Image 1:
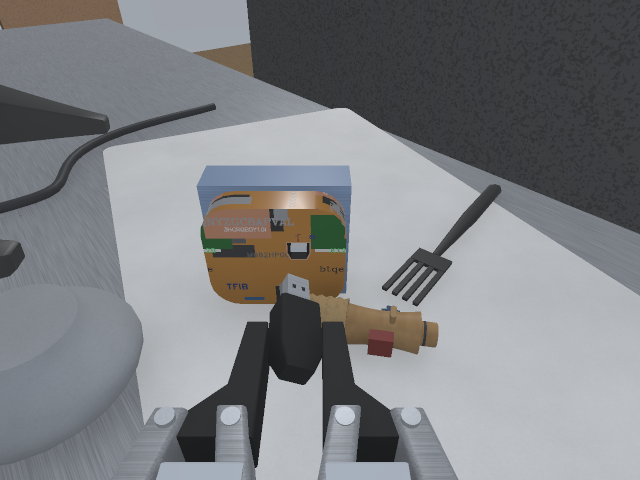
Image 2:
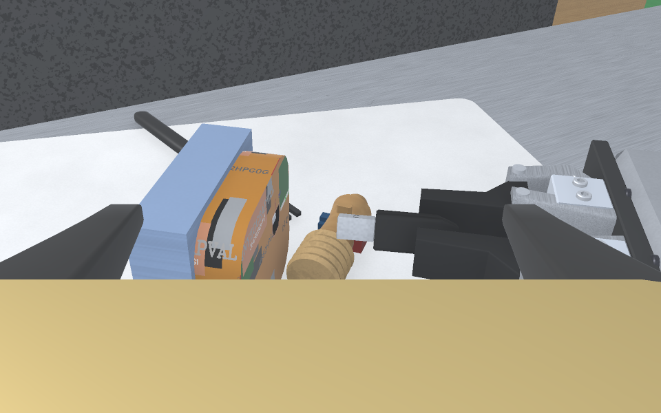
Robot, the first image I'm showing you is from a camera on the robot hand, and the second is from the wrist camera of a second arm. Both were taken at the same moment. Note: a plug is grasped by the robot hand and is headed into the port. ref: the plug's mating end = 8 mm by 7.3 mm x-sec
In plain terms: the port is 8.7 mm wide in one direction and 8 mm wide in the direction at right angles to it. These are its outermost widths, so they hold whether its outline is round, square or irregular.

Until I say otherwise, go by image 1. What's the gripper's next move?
Swing the plug's tail end 4° left, pivoting on its leading end. Twist it 27° counterclockwise, as seen from its tail end. Shift the plug 0.9 mm right and 1.8 mm to the far side. Then guide it straight in.
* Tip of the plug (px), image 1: x=293, y=283
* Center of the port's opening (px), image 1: x=298, y=251
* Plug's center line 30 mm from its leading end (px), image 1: x=295, y=352
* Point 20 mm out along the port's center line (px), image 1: x=296, y=285
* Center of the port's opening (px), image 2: x=275, y=221
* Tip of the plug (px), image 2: x=337, y=226
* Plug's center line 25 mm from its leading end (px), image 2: x=415, y=232
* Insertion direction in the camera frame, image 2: [-0.98, -0.12, 0.13]
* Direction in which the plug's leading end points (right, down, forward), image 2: [-0.99, -0.09, 0.07]
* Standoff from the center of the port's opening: 20.7 mm
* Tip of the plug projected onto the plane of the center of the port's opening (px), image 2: x=275, y=217
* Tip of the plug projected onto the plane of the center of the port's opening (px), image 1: x=296, y=247
